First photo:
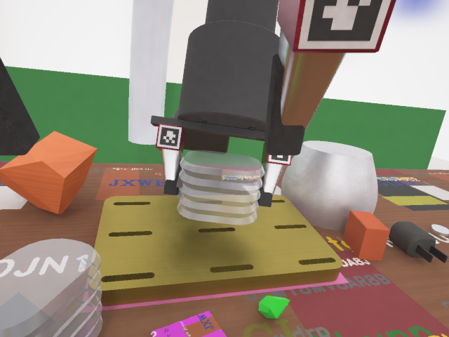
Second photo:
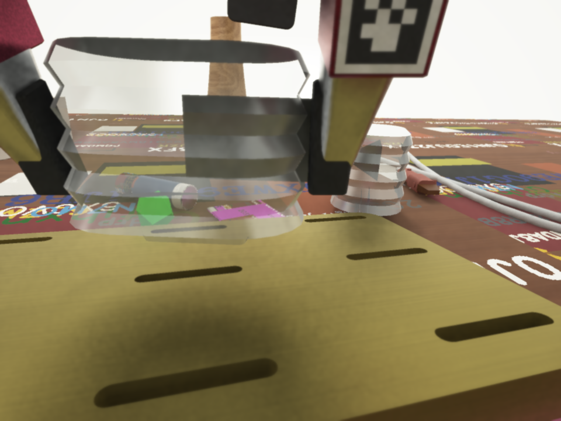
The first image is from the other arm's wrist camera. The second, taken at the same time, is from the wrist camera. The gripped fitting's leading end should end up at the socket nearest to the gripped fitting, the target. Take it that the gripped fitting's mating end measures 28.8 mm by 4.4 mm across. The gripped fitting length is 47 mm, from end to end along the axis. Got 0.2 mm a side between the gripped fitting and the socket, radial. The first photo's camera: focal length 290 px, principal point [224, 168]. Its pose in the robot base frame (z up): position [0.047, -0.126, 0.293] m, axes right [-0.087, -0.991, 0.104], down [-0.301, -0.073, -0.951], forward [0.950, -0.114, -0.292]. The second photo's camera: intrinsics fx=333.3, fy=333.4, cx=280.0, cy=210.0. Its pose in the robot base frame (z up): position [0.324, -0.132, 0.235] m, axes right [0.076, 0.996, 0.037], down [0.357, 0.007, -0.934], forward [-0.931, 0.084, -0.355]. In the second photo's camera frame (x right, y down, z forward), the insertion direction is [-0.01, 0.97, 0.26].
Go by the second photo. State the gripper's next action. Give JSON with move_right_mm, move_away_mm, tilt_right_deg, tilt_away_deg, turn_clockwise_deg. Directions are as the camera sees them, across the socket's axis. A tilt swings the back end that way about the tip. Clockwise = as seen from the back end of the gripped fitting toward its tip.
{"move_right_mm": -2.0, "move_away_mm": -0.1, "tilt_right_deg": 0, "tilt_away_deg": 2, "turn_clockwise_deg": -17}

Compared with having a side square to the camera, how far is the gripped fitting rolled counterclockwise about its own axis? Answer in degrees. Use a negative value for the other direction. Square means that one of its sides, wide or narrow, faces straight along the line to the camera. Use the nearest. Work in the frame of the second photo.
-17

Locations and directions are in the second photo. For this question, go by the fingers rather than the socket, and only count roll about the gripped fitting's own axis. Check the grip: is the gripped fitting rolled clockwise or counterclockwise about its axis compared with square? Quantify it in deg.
2° clockwise
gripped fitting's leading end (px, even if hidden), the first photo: [216, 219]
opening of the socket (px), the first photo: [217, 229]
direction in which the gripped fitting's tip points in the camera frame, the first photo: [-0.11, 0.93, 0.35]
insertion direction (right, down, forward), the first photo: [-0.13, 0.91, 0.39]
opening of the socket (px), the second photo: [190, 273]
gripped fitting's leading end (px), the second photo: [195, 240]
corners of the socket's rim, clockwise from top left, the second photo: [137, 275], [240, 265], [242, 272], [134, 283]
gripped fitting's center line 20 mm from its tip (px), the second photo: [192, 167]
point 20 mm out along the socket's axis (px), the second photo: [185, 204]
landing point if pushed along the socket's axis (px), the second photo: [197, 272]
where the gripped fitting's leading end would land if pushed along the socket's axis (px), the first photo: [214, 230]

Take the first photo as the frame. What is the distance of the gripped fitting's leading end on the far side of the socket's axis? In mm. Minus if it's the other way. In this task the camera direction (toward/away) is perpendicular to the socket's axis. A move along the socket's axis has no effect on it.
-1
